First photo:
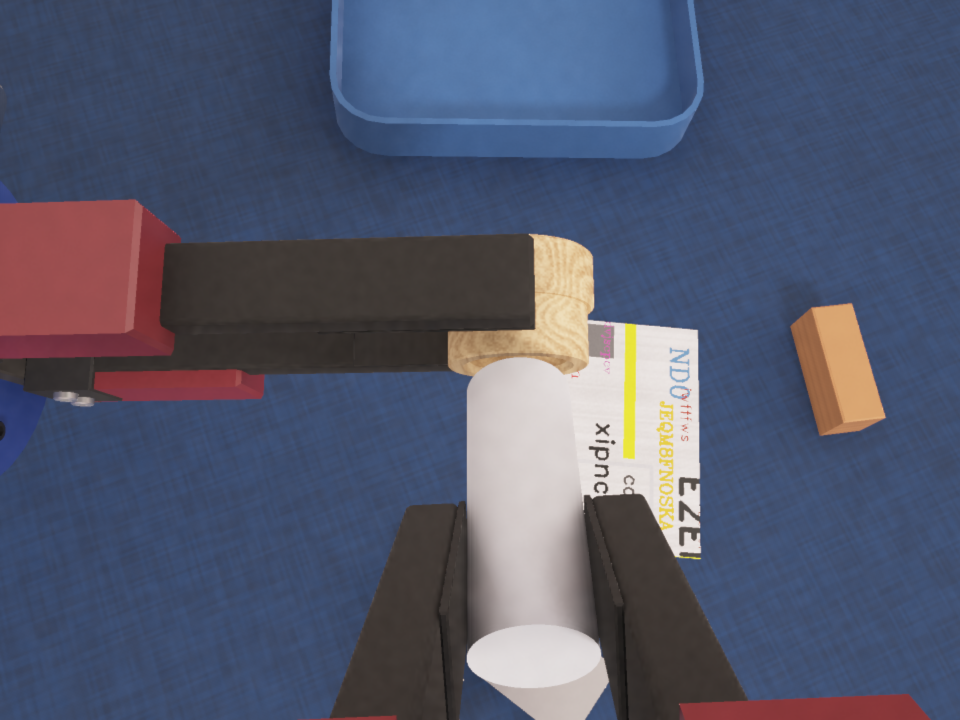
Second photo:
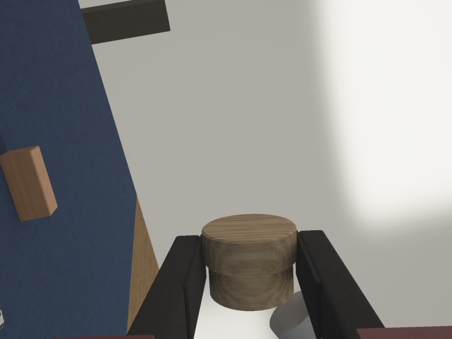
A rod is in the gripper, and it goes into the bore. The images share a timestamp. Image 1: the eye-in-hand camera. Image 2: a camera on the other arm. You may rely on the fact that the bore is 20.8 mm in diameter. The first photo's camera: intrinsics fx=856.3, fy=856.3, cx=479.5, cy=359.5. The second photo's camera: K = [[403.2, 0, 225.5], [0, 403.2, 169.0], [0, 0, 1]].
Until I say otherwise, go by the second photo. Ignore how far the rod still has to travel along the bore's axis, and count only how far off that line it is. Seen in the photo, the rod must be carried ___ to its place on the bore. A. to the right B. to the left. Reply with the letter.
B
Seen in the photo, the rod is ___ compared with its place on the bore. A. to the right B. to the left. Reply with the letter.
A
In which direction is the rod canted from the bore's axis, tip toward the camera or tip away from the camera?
Toward
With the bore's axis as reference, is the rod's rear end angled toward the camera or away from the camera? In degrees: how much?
Away, 5°
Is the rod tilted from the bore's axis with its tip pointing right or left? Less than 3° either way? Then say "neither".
Left
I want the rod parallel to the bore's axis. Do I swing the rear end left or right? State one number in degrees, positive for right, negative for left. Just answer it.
-34
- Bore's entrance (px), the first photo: [518, 366]
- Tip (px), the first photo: [518, 394]
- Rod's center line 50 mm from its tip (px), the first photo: [532, 632]
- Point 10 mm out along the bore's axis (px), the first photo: [519, 413]
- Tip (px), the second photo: [291, 310]
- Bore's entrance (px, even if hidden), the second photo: [251, 290]
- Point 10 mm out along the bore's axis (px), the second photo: [252, 316]
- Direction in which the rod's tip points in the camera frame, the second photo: [-0.61, -0.78, -0.14]
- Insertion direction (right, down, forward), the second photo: [-0.06, -0.99, -0.16]
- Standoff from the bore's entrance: 8.2 mm
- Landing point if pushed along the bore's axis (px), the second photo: [291, 289]
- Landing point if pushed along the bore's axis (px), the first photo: [517, 353]
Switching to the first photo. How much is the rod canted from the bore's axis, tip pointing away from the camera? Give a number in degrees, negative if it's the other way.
34
